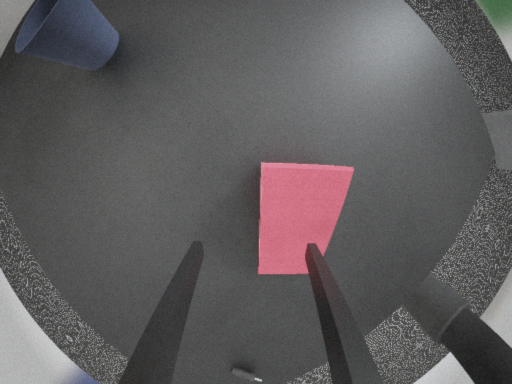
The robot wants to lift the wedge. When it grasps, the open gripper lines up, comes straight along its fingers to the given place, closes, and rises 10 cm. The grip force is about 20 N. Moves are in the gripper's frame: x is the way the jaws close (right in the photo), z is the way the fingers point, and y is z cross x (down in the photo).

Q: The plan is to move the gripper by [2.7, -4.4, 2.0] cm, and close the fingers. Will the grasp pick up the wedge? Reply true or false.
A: true
